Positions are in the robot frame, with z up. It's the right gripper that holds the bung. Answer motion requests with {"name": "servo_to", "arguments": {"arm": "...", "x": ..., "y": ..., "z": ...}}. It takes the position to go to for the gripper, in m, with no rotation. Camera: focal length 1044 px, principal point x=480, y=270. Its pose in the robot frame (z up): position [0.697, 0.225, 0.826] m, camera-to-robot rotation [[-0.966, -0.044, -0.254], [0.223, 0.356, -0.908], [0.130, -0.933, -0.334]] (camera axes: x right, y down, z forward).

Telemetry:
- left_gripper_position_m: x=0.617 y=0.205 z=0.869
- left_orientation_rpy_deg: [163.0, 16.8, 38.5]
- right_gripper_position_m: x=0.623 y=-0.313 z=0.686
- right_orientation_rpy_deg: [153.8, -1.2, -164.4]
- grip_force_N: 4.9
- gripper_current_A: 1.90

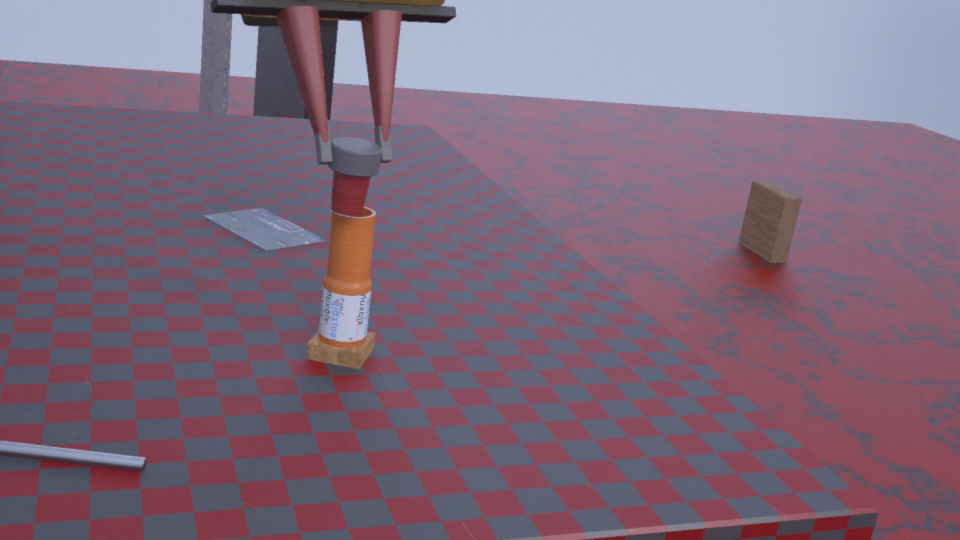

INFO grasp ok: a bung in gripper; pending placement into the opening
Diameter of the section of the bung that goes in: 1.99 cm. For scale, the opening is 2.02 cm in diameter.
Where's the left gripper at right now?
x=0.617 y=0.205 z=0.869
